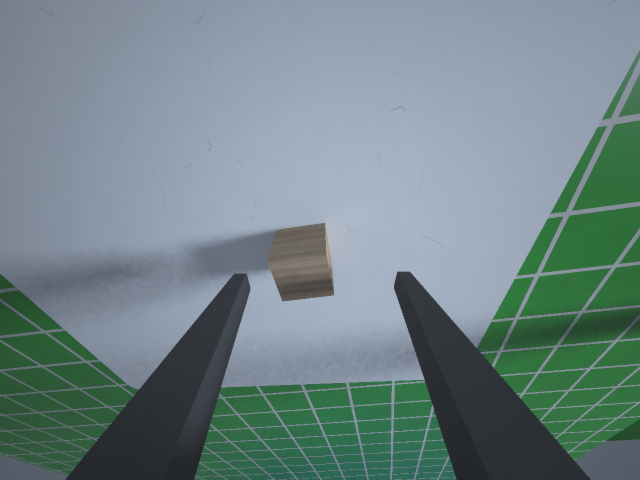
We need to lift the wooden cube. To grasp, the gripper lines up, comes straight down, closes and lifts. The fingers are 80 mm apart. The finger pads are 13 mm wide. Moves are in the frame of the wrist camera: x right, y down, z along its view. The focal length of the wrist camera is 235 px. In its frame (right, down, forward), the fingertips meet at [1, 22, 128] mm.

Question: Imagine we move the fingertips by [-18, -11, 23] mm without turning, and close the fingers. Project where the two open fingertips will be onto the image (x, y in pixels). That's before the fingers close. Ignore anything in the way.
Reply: [231, 257] and [356, 256]

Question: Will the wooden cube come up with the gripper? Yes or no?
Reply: Yes
